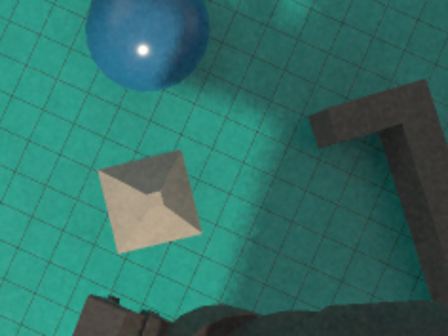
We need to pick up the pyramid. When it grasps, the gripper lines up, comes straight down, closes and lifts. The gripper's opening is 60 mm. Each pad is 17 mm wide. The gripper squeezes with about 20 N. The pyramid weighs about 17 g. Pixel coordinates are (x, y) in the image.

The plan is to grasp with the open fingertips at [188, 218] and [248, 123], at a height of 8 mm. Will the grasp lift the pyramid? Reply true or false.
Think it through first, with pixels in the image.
Way in: a finger hits the pyramid at [174, 213].
Answer: false
